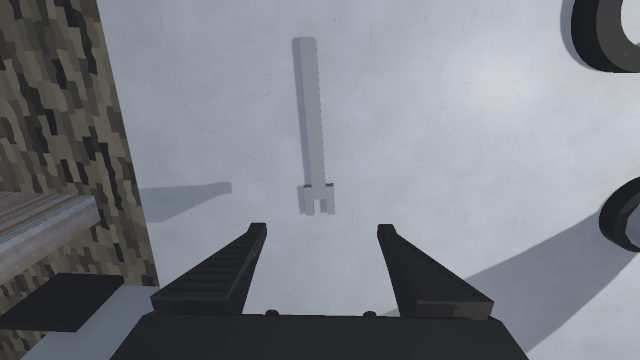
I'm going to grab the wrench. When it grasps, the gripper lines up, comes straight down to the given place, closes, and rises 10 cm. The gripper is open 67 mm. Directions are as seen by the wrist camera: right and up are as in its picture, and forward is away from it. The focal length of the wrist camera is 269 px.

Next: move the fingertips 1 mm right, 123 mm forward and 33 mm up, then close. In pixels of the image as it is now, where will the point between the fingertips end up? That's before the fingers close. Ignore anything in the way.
(322, 177)

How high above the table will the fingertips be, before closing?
5 mm

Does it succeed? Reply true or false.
true
